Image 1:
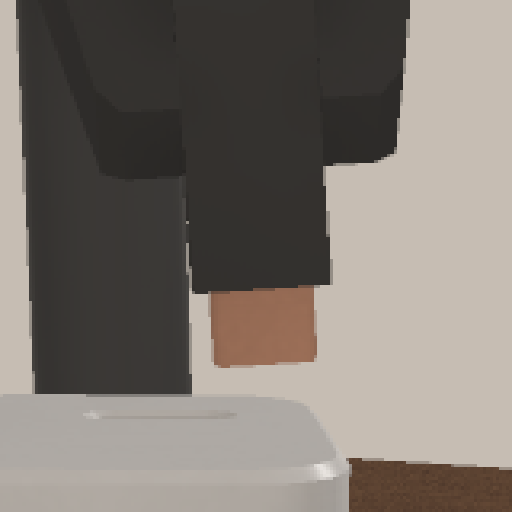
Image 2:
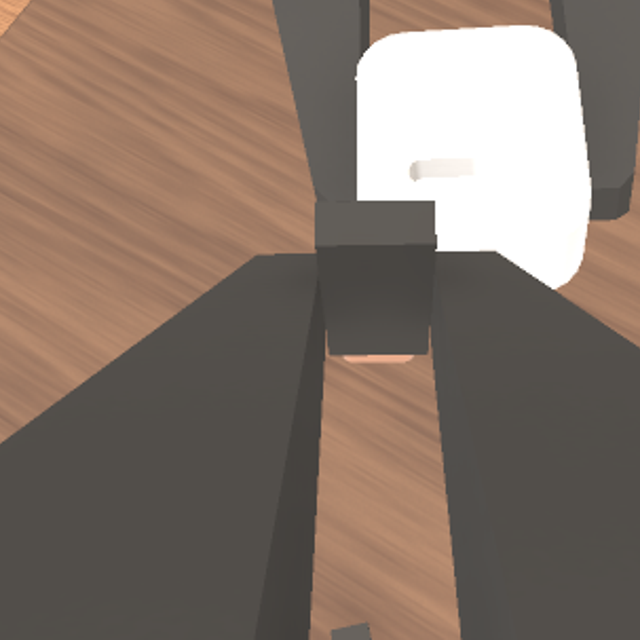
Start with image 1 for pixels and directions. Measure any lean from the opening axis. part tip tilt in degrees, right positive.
4
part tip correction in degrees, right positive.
-4
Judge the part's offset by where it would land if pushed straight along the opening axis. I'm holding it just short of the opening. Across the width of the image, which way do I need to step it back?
To the left.
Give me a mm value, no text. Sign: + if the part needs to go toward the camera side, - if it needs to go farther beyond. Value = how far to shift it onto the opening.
21.5
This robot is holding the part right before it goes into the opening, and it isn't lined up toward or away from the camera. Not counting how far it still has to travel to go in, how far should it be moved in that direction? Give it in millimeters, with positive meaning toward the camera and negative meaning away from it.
+21.5 mm
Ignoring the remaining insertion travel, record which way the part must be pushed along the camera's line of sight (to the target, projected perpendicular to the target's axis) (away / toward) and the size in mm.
Toward, 21.5 mm
